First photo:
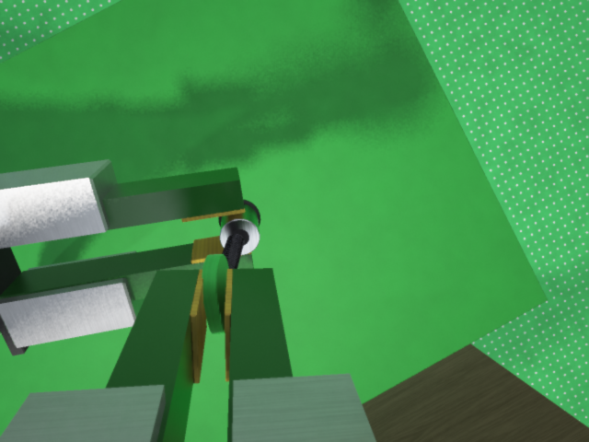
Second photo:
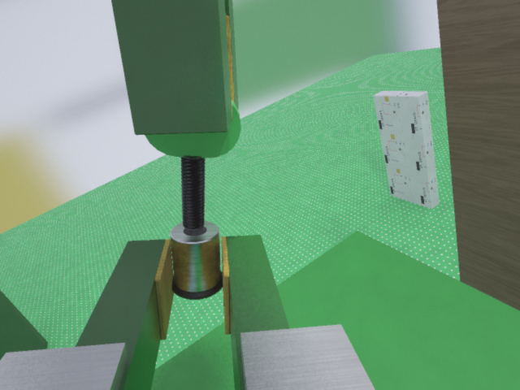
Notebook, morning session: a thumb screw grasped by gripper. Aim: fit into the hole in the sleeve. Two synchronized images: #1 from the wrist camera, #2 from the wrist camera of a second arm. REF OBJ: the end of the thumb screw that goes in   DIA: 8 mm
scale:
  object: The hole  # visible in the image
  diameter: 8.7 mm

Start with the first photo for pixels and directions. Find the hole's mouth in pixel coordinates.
(239, 237)
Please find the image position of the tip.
(235, 240)
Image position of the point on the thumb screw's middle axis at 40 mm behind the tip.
(217, 297)
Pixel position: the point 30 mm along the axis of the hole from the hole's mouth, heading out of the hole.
(240, 271)
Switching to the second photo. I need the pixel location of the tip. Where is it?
(193, 224)
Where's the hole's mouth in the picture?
(195, 230)
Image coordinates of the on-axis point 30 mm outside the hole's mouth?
(190, 151)
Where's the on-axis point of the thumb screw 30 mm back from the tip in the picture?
(192, 148)
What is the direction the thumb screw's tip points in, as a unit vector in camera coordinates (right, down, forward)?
[-0.09, 0.85, 0.51]
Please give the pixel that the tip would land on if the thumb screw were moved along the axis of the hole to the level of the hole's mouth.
(194, 232)
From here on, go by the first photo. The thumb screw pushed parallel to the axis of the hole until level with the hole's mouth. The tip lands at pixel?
(235, 237)
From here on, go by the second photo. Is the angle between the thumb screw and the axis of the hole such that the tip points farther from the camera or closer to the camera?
Farther
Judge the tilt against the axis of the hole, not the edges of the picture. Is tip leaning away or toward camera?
away
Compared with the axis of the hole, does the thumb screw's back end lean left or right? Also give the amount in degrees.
Right, 2 degrees
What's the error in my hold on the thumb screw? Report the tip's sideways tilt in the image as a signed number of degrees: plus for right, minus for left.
-2°
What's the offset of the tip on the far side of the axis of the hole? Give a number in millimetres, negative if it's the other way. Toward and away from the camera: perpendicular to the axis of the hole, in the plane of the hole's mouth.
-2
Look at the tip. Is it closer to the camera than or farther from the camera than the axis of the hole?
Closer
